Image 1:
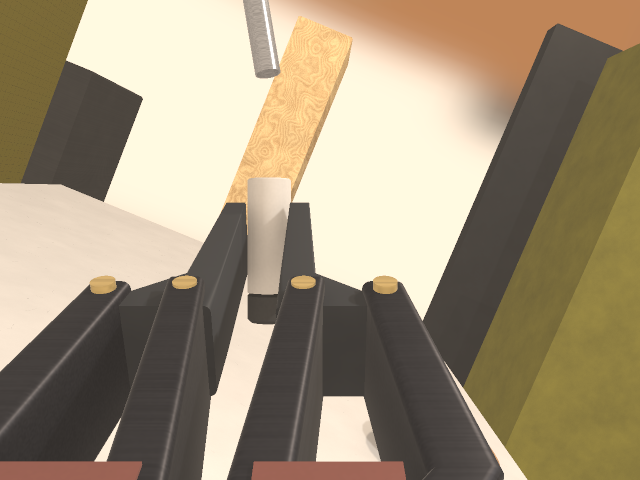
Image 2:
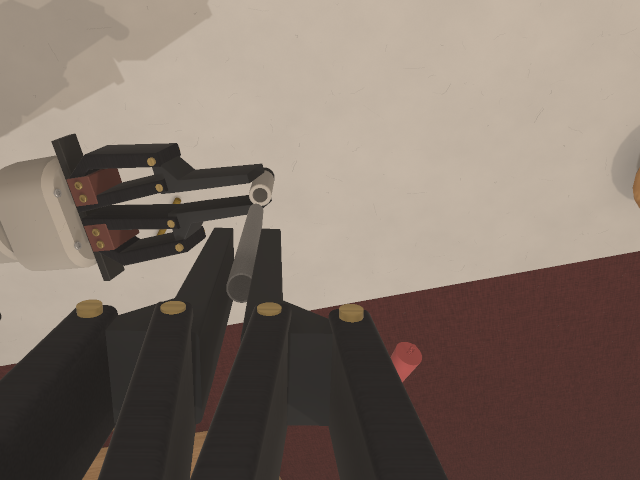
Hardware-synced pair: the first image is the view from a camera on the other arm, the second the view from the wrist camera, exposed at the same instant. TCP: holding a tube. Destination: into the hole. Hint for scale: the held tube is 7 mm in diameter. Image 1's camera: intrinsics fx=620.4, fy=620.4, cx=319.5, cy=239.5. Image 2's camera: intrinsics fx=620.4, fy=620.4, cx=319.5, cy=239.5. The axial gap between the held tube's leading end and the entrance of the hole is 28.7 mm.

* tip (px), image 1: [267, 73]
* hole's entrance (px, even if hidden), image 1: [269, 179]
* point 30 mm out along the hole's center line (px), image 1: [268, 68]
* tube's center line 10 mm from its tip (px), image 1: [262, 38]
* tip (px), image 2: [256, 210]
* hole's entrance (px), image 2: [260, 195]
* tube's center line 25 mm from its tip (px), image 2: [254, 217]
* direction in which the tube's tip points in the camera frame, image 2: [-0.08, -0.16, 0.98]
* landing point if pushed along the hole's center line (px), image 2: [260, 194]
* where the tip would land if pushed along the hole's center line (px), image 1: [268, 179]
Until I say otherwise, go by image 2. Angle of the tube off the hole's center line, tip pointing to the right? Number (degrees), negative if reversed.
0
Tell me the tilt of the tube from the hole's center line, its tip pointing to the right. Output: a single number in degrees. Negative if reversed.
0
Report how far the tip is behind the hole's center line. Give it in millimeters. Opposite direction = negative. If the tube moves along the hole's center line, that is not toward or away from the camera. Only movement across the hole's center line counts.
-0.3
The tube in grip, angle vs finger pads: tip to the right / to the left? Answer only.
left
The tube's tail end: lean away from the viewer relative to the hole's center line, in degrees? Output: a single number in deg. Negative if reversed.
-11
